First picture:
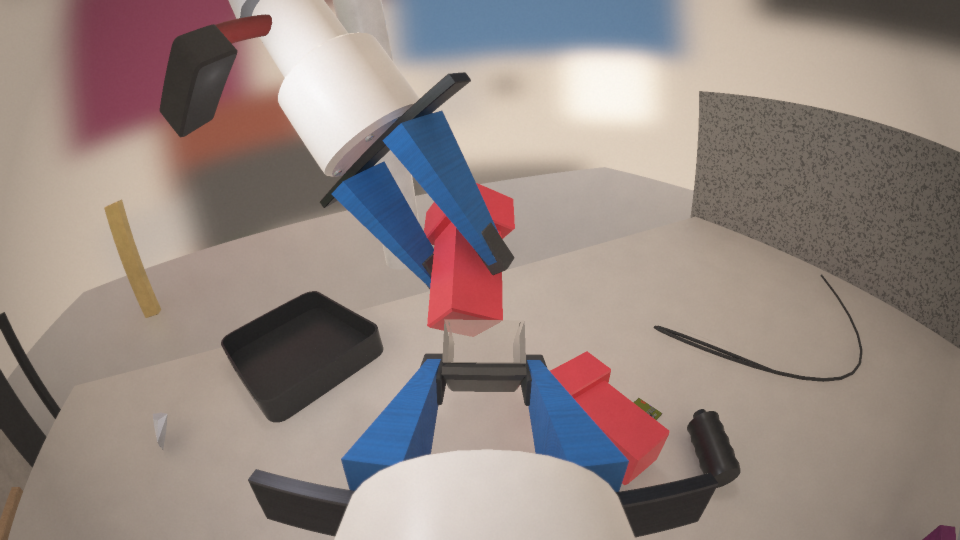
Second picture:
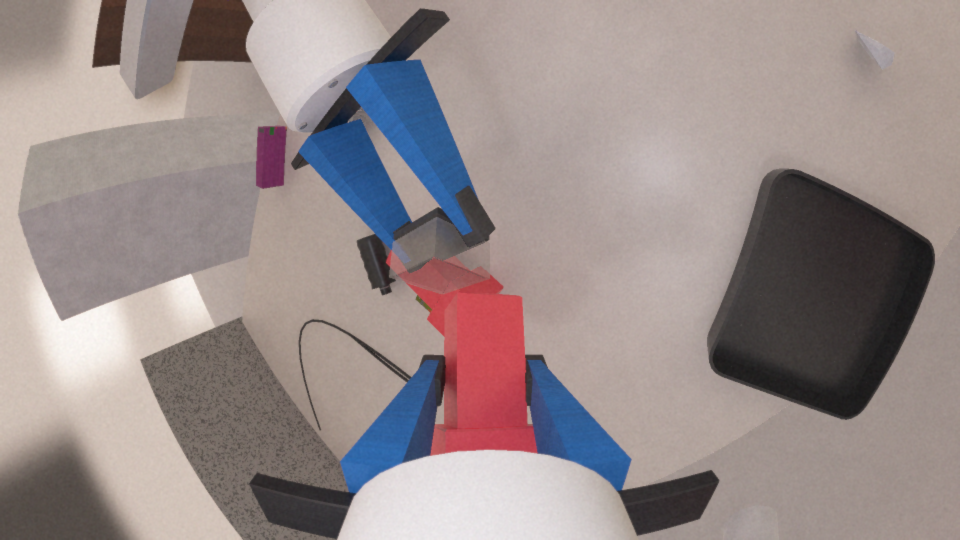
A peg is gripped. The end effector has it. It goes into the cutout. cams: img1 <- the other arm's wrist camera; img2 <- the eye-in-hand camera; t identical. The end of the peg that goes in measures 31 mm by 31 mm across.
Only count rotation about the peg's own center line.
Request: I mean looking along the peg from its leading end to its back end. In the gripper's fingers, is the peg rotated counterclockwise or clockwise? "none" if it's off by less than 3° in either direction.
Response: Counterclockwise
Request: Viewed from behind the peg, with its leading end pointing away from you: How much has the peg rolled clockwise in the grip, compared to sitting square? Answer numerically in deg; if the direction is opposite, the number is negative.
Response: +16
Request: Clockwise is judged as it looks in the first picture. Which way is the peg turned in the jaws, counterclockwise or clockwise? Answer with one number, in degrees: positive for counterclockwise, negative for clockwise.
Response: +16
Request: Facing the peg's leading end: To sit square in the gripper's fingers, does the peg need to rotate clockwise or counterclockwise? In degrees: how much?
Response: Clockwise, 16°
